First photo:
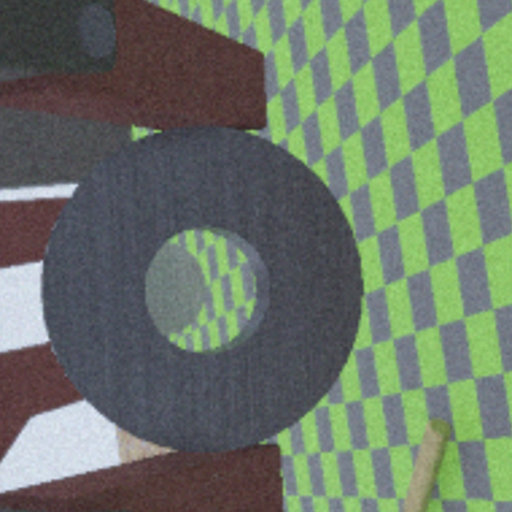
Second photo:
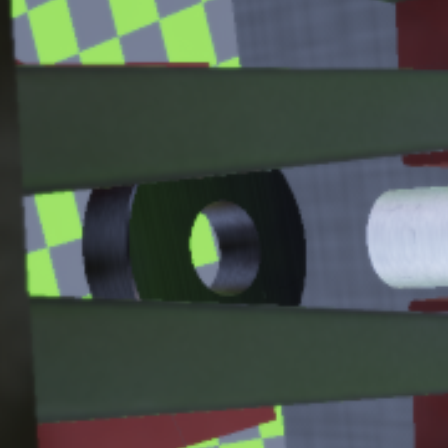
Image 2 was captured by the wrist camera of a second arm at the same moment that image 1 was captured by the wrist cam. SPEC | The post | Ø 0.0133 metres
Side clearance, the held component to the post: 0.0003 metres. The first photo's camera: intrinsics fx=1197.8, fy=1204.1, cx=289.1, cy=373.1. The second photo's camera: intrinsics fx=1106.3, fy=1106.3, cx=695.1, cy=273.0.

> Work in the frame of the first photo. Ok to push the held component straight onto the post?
Yes. It's lined up and straight, so guide it straight on.
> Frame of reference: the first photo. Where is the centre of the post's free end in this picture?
(159, 288)
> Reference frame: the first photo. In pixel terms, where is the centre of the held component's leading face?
(197, 290)
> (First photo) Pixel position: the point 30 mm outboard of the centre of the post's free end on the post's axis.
(200, 290)
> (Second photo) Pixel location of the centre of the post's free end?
(397, 239)
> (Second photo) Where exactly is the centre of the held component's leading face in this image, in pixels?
(226, 248)
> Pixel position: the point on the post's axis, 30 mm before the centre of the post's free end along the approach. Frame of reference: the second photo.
(224, 248)
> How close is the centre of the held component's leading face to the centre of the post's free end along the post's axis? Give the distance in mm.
29.2 mm
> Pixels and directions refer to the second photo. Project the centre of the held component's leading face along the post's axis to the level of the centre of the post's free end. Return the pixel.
(396, 239)
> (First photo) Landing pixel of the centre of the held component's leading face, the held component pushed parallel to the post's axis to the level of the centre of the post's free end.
(157, 288)
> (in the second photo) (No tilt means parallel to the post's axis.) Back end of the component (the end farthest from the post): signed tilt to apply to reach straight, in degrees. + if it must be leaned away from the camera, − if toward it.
2°
